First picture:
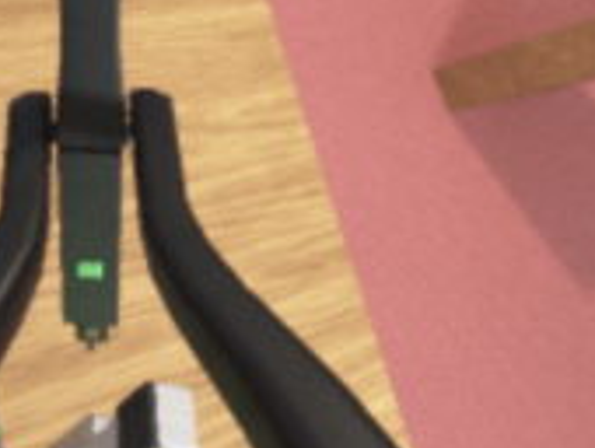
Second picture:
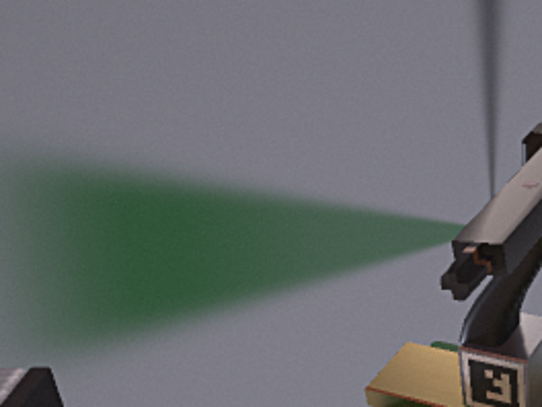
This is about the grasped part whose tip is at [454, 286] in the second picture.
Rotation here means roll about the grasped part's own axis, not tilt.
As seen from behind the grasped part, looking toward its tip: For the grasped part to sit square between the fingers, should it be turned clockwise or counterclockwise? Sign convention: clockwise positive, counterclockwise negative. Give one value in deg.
-6
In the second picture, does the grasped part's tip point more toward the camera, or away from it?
toward
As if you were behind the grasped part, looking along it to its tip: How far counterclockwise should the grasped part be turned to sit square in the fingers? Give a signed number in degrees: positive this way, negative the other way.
+6
